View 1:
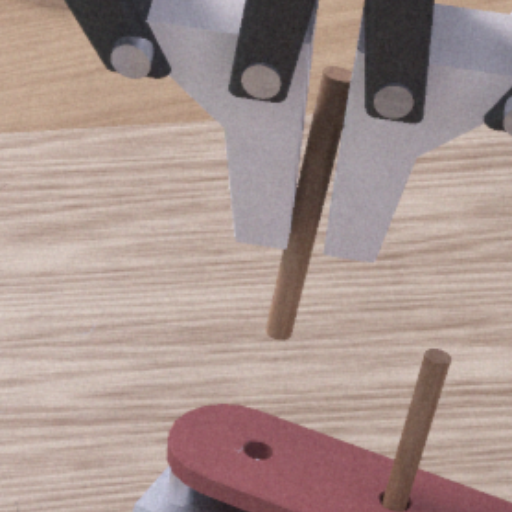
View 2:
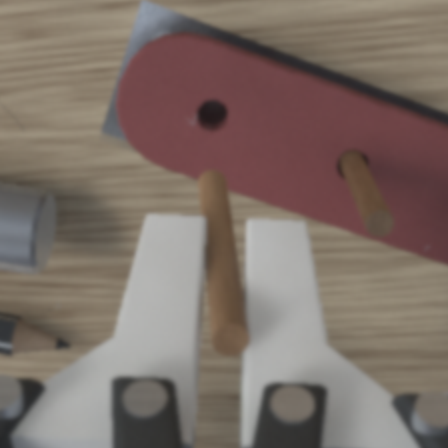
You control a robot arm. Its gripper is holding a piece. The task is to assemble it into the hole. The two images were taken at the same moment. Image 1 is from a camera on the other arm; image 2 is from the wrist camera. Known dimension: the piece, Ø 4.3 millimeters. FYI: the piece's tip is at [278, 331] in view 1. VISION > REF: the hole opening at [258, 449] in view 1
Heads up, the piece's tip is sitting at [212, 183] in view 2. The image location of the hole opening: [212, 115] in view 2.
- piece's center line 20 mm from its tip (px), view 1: [303, 224]
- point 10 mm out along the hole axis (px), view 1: [266, 405]
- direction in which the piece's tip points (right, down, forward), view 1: [-0.18, 0.66, 0.73]
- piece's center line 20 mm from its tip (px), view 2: [219, 246]
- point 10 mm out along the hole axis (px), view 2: [212, 130]
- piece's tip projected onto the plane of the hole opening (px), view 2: [212, 136]
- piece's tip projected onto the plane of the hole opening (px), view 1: [257, 461]
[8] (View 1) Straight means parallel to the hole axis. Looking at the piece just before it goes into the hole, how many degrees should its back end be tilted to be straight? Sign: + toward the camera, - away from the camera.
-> -7°
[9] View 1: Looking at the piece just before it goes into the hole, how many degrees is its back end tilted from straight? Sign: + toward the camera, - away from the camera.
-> +7°
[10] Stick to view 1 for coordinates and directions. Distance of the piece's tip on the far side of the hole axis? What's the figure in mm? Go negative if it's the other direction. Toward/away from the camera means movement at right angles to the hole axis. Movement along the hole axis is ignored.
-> -3.6
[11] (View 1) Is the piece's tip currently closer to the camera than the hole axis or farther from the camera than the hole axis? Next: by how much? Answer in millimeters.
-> 3.6 mm closer
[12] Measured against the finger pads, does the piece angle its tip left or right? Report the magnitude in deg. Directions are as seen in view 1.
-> 5° left
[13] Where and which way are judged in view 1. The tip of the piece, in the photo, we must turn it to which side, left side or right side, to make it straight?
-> right
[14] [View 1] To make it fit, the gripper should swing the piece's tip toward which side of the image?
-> Right
